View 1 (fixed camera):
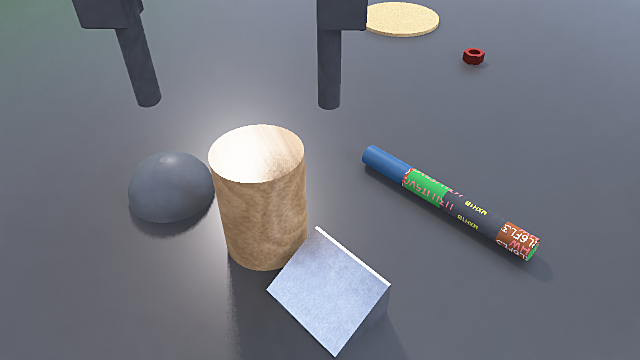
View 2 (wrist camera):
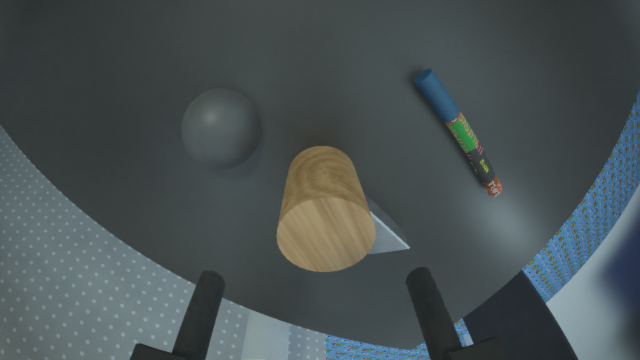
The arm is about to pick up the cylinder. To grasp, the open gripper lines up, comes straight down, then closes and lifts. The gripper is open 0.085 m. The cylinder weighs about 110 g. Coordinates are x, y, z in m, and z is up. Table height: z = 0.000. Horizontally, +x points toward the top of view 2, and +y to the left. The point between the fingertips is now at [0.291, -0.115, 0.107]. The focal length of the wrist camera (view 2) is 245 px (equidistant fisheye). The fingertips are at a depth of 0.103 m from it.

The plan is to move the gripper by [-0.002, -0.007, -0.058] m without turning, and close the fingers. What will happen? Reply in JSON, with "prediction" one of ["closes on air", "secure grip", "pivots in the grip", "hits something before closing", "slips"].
{"prediction": "secure grip"}
